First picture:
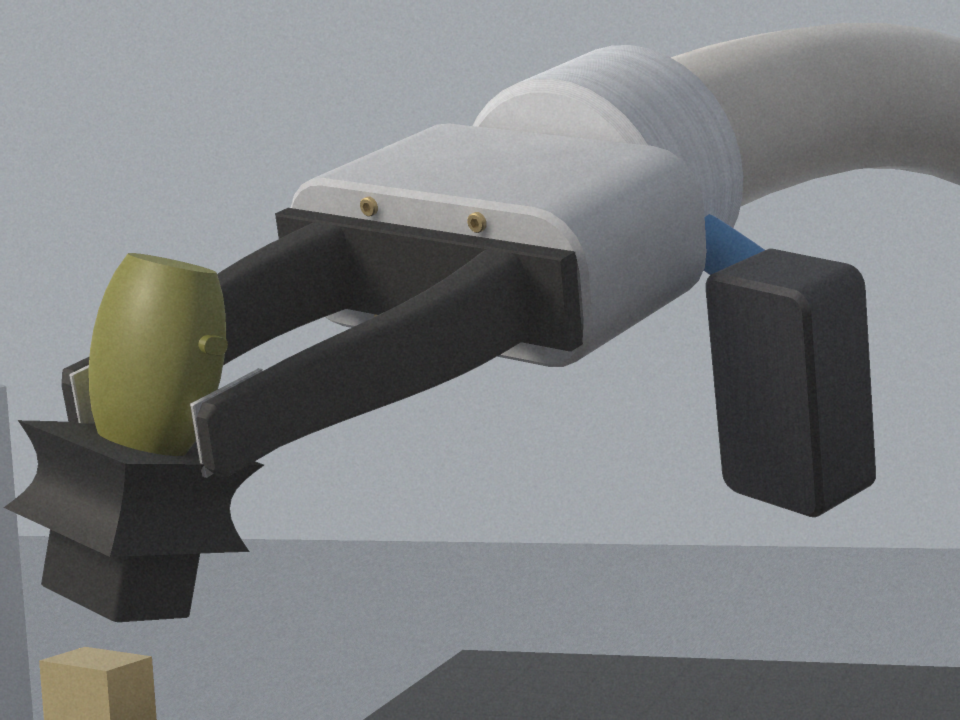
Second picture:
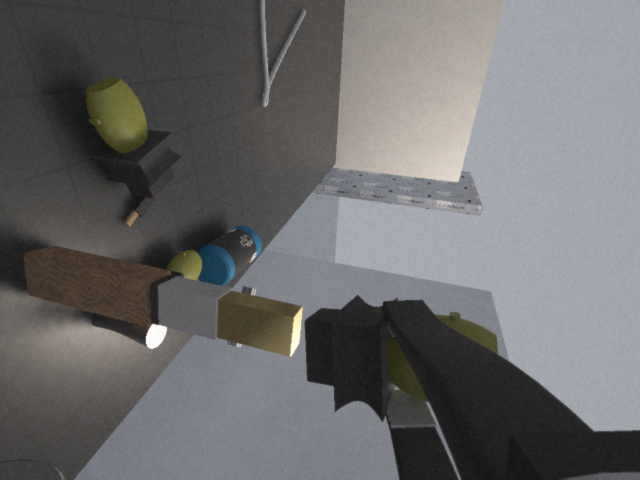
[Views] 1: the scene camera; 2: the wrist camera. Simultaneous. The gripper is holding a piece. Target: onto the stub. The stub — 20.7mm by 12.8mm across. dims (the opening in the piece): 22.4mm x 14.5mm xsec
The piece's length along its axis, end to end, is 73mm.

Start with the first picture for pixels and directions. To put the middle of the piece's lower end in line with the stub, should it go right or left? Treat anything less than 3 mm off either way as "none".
left
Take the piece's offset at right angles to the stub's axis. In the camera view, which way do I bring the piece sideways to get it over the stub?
To the left
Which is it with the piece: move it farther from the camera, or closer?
Move it closer to the camera, 4.2 mm.
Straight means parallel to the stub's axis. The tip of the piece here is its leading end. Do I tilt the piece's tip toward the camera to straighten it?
Yes.
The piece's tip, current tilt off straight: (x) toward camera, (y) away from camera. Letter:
y
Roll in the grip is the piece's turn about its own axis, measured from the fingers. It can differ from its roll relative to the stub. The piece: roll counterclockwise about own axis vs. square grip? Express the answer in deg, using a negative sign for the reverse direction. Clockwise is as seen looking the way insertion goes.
-6
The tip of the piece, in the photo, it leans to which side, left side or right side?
left
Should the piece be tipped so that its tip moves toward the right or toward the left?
Its tip should move toward the right.
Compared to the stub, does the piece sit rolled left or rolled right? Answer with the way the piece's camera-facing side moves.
left
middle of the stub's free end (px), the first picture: (95, 658)
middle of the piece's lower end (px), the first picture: (114, 601)
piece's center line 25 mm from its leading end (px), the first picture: (133, 487)
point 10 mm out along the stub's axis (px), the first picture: (91, 611)
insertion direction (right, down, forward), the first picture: [0.06, 0.99, 0.09]
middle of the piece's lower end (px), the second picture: (314, 342)
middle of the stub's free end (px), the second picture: (296, 330)
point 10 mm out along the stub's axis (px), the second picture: (316, 335)
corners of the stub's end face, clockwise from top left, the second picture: (302, 306), (298, 343), (290, 356), (294, 317)
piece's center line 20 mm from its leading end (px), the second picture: (356, 348)
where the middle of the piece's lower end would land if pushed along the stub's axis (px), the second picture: (292, 337)
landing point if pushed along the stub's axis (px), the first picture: (118, 651)
